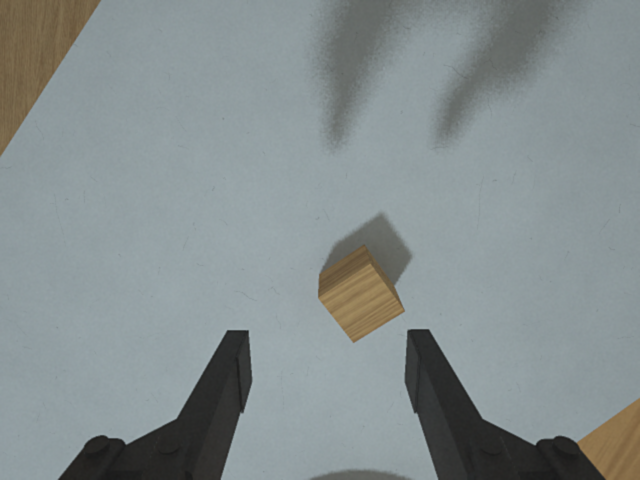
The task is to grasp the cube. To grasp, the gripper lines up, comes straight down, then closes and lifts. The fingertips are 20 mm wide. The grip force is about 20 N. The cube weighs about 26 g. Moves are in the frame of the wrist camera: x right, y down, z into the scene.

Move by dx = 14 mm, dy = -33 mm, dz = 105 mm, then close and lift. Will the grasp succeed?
No.

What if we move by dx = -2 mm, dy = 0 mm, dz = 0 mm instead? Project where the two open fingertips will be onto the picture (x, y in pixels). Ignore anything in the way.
(244, 356) and (399, 355)

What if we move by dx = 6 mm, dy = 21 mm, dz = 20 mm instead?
(275, 394) and (409, 394)

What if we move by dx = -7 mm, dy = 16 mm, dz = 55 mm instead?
(256, 353) and (364, 353)
